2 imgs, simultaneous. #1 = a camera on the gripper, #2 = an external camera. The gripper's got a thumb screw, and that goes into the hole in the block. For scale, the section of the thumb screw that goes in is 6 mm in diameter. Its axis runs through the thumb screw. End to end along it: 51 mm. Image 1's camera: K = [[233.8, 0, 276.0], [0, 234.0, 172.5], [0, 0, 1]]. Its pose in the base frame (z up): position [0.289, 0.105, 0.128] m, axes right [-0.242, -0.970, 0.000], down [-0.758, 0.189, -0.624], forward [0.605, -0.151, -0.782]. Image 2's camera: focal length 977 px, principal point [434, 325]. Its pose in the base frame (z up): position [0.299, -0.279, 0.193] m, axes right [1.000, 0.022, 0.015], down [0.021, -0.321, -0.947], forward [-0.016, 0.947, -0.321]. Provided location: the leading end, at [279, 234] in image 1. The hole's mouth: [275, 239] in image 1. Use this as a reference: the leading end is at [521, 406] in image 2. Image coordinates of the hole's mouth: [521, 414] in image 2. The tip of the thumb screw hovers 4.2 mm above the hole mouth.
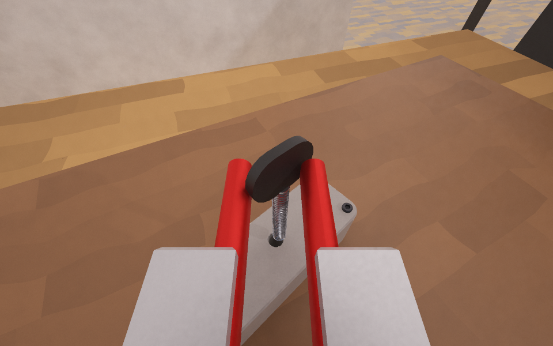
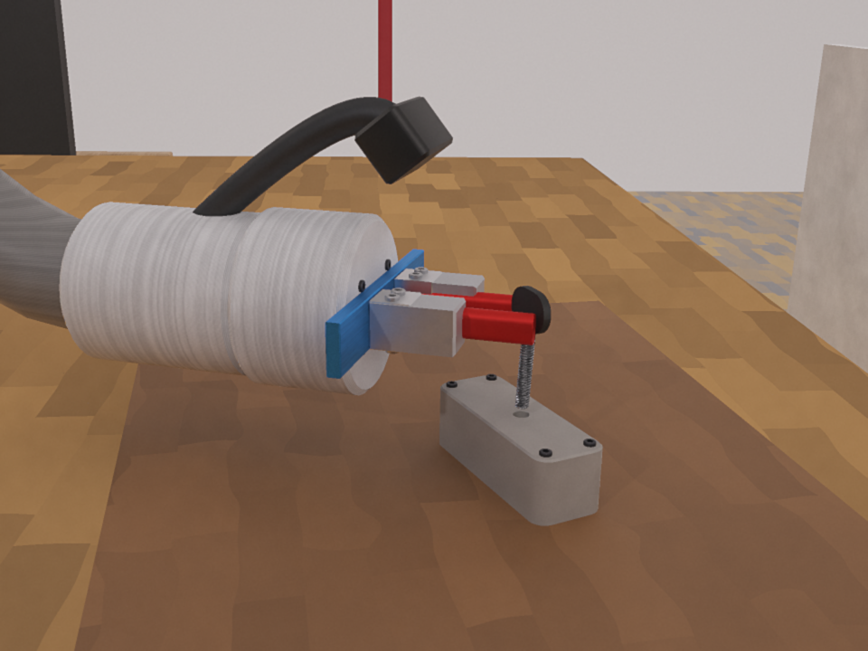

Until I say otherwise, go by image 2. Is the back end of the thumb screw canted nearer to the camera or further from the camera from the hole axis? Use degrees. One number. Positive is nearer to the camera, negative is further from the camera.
1

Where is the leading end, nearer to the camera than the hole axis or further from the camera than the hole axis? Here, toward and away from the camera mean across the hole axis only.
nearer

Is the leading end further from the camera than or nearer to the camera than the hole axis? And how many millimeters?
1.5 mm nearer

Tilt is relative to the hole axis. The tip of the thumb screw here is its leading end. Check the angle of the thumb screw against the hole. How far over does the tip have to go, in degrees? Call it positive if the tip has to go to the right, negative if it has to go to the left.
+2°

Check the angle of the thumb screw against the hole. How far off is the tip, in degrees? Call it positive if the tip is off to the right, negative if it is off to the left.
-2°

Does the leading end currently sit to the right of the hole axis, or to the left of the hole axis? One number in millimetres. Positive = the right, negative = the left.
0.0

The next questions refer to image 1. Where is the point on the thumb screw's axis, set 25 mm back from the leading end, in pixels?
[280, 202]

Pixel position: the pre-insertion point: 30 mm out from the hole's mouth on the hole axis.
[275, 204]

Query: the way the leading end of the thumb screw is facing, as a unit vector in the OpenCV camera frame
[0.00, 0.66, 0.75]

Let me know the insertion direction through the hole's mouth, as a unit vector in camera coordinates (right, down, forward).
[0.00, 0.62, 0.78]

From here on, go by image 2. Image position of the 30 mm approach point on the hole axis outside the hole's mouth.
[524, 346]

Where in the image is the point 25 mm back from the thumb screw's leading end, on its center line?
[527, 350]

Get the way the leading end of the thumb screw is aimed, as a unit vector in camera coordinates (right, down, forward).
[-0.06, 0.94, 0.34]

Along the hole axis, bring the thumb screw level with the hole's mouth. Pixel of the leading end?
[521, 415]

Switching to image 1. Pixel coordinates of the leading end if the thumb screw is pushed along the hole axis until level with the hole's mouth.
[279, 238]

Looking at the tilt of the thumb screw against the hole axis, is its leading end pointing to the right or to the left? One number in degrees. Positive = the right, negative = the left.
0
